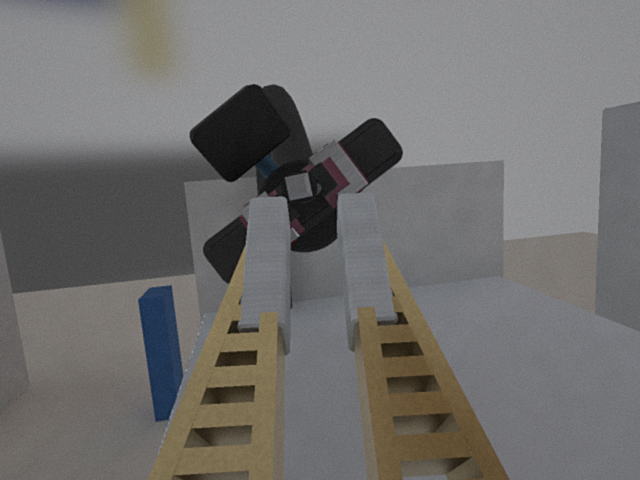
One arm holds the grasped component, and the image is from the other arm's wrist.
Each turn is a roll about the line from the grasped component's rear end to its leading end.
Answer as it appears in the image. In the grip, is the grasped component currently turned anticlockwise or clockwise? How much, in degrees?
Clockwise, 25.1°
